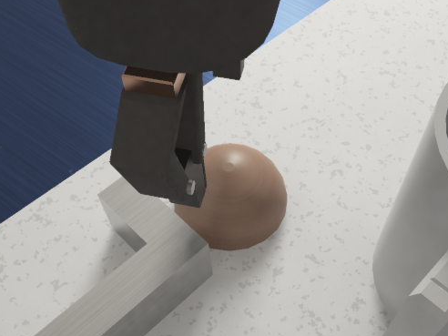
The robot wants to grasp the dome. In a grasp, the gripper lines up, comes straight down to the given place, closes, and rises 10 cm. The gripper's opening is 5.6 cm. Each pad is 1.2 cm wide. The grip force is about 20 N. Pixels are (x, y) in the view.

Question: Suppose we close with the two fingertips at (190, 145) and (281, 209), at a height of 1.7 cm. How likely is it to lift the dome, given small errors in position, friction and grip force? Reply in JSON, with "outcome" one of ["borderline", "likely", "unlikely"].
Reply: {"outcome": "borderline"}
